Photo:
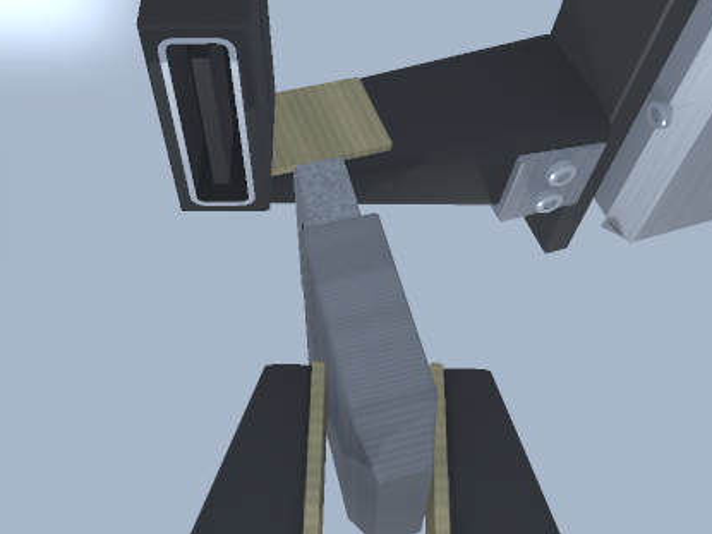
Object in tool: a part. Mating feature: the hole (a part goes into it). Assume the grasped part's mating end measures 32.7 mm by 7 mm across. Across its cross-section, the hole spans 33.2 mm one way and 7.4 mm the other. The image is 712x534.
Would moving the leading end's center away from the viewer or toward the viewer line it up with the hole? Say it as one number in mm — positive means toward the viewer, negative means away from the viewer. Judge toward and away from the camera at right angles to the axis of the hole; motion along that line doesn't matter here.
20.2
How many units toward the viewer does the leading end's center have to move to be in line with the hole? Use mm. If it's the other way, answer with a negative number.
20.2
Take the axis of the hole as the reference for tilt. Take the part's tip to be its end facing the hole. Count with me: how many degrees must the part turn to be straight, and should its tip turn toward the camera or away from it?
2 degrees, toward the camera.
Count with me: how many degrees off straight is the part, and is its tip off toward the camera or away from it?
2 degrees, away from the camera.
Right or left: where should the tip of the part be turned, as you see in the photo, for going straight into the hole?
right
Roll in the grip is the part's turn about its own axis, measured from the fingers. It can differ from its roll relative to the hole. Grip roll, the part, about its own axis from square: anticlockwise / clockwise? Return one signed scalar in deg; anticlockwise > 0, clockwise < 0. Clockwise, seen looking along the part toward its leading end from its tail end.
0
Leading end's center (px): (320, 226)
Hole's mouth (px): (211, 130)
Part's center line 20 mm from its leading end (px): (355, 348)
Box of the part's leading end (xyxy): [292, 154, 343, 287]
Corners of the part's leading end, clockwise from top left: (292, 164), (343, 154), (343, 277), (301, 287)
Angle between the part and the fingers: 16°
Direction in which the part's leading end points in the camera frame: [-0.25, -0.76, 0.60]
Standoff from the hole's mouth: 1.1 mm
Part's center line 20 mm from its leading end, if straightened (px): (319, 353)
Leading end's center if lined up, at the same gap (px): (210, 137)
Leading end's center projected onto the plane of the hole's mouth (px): (320, 220)
